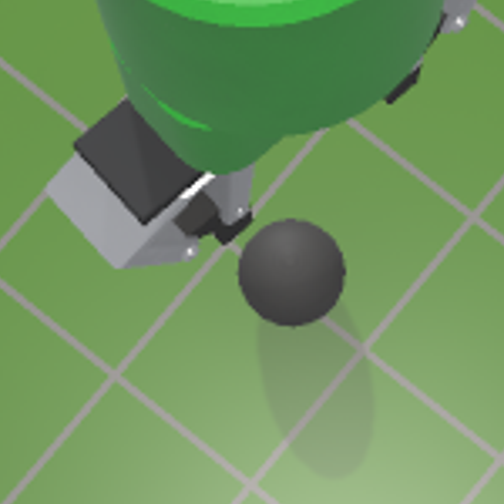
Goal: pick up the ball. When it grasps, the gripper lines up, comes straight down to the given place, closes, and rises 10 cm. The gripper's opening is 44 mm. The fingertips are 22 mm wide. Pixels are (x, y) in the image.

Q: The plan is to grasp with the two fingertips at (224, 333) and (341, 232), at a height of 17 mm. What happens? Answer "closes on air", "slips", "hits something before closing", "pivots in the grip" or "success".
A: success
